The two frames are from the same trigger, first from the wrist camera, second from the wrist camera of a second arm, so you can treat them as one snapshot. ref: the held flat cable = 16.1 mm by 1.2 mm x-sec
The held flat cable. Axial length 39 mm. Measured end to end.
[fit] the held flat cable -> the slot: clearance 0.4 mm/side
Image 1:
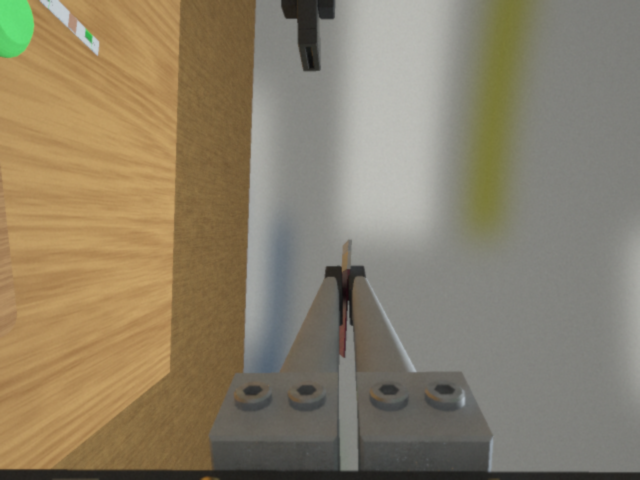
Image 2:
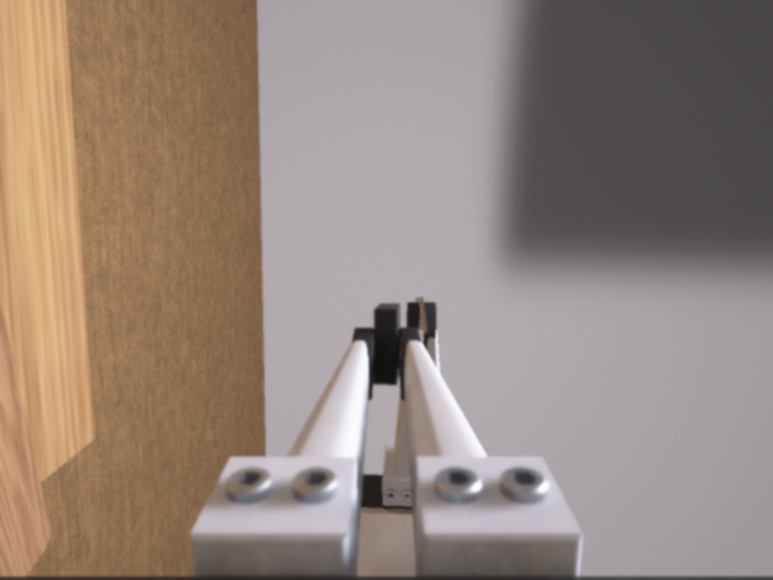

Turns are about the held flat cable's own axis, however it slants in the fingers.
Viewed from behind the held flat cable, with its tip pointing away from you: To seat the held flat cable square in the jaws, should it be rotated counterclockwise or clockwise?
Counterclockwise
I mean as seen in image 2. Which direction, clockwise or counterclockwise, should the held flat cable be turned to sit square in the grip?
Clockwise
